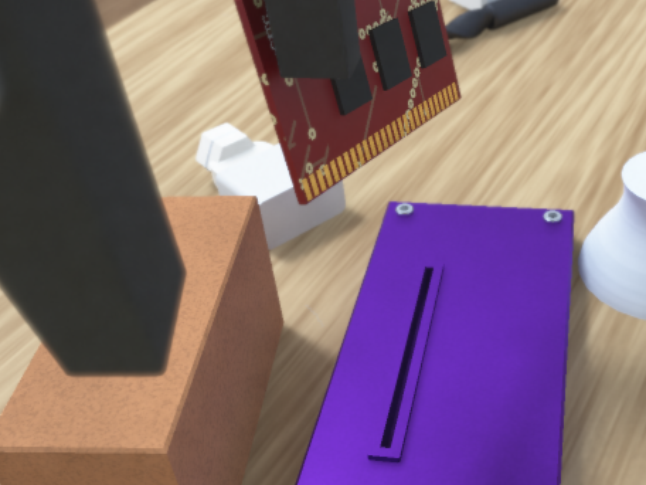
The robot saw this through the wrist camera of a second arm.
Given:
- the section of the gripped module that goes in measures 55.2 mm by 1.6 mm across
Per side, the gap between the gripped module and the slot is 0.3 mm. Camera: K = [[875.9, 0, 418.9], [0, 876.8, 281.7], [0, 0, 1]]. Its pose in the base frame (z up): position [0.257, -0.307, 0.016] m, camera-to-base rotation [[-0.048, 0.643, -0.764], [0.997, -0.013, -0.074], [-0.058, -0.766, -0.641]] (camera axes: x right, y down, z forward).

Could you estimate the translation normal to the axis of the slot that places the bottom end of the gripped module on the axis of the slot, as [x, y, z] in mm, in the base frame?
[4.0, 0.7, 0.0]
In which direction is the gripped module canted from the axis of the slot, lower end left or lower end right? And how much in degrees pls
Right, 9°
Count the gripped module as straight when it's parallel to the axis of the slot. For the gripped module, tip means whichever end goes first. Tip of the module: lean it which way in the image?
Left
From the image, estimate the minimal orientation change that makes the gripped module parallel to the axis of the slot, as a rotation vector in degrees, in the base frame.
[-11, 15, 0]
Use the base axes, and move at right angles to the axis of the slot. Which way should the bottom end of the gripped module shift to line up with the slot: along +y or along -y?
+y
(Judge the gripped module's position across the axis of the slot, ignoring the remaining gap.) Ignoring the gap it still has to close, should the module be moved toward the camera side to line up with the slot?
Yes
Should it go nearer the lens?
Yes
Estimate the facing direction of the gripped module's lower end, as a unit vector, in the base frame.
[0.25, 0.20, -0.95]
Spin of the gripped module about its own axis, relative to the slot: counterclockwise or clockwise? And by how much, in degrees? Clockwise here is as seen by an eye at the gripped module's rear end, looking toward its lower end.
Clockwise, 19°
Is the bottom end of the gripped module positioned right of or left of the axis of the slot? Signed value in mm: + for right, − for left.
-0.2
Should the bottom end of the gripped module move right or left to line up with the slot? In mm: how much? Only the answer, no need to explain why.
Right, 0.2 mm
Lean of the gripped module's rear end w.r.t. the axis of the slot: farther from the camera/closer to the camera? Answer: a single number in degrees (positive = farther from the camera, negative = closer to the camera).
16
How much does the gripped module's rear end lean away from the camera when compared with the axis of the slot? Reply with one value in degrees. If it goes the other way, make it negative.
16
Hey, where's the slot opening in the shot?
(409, 347)
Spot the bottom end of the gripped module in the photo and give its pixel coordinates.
(390, 145)
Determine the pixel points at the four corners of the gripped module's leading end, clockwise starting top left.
(301, 203), (453, 100), (460, 99), (309, 203)
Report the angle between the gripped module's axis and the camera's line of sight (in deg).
75°
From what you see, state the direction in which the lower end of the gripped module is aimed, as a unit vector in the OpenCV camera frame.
[0.24, 0.88, 0.40]
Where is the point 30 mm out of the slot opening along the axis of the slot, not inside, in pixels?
(399, 237)
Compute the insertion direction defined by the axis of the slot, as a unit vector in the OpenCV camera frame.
[0.06, 0.77, 0.64]
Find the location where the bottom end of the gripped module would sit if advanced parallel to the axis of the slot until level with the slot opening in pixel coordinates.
(407, 334)
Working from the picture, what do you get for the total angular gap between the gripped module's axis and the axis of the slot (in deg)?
19°
